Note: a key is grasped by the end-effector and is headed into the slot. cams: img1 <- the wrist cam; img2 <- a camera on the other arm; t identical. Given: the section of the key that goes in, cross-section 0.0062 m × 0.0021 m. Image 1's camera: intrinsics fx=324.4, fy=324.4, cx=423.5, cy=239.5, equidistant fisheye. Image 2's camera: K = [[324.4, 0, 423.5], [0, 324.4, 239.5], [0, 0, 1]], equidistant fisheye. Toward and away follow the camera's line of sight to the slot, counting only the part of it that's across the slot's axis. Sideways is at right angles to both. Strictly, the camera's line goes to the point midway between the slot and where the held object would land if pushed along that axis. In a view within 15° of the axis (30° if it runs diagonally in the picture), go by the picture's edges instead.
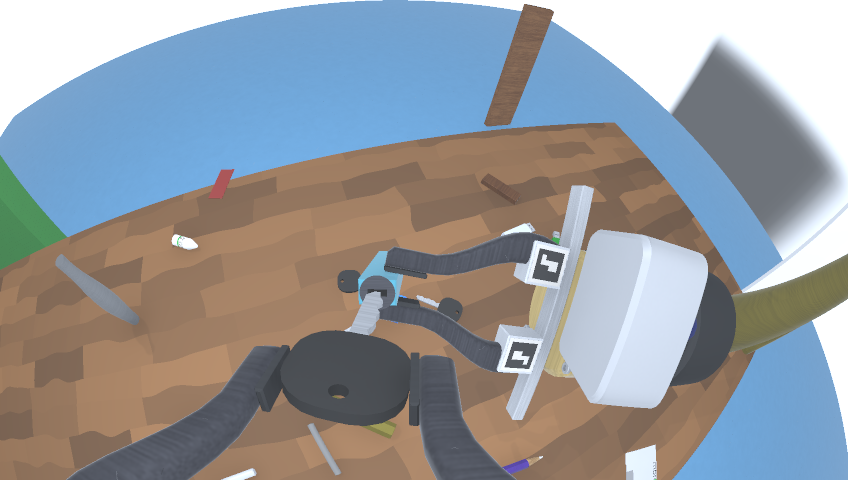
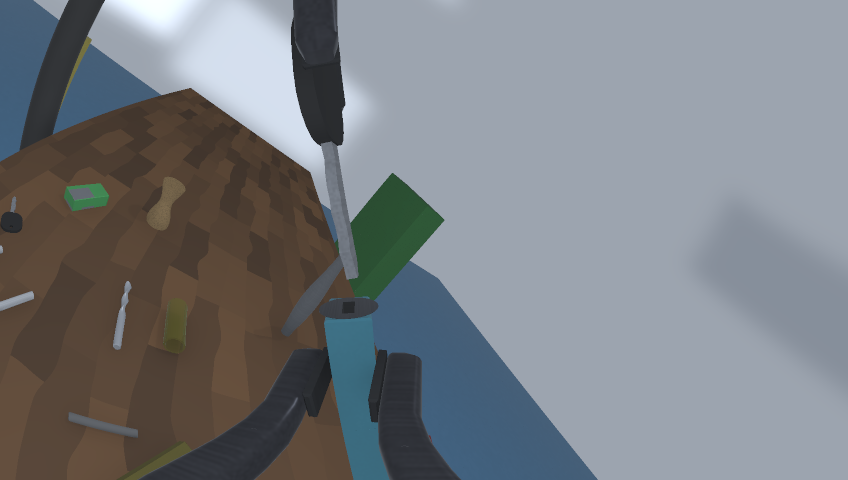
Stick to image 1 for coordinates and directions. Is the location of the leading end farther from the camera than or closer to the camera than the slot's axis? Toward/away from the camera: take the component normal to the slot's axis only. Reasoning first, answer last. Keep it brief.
Image 1: leading end at (377, 294), slot at (377, 292)
Image 2: leading end at (352, 277), slot at (348, 307)
Let g be the gap along the axis, d the offset away from image 1's camera, and s the offset to the right in image 1
s ≈ 0.3 mm
In image 1 it looks 0.5 mm out along the axis: 0.32 g + 0.95 d = 0.5
In image 2 it looks 5.7 mm out along the axis: 0.94 g + 0.16 d - 0.31 s = 5.7
Solving: g = 6.4 mm, d = -1.6 mm
Answer: closer
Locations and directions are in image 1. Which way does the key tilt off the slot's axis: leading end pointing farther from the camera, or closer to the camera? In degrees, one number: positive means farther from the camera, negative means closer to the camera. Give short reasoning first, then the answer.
If it were straight, the key would be seen about 19° from end-on
It's seen about 27° from end-on
Its rear end leans 27 - 19 = 8° farther from the camera, so its leading end points closer to the camera
Answer: -8
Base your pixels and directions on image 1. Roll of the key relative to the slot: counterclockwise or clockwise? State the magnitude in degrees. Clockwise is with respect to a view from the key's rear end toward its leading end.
8 deg clockwise
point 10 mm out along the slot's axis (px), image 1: (373, 302)
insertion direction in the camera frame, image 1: [-0.01, -0.13, 0.99]
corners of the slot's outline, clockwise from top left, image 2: (343, 302), (354, 301), (354, 313), (341, 313)
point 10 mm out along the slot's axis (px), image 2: (344, 259)
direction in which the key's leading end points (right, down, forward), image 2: [0.16, 0.98, 0.15]
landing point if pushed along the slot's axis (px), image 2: (355, 308)
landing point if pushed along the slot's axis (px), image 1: (380, 289)
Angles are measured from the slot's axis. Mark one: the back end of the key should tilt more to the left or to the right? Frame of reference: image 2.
right
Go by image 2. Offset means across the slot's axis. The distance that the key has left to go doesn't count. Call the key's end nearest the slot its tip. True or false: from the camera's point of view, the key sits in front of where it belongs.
True
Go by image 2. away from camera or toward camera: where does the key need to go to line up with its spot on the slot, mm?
away from camera, 1.0 mm
